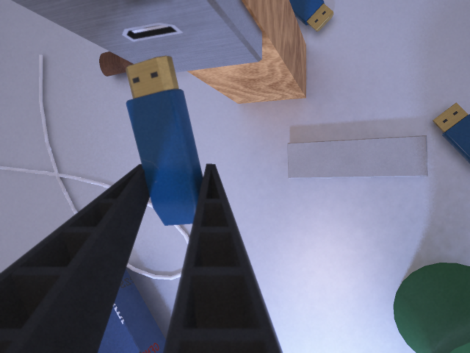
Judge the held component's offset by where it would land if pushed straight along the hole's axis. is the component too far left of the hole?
yes
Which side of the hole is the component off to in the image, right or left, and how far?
Left, 0.9 mm
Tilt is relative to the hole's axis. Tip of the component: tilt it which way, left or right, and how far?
14.1° to the right
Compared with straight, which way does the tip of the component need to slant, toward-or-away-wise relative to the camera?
Away from the camera
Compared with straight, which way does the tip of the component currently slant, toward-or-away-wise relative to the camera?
Toward the camera
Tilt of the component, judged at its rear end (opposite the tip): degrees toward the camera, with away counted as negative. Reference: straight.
-7.9°
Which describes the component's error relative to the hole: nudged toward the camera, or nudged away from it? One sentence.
It's nudged toward the camera.
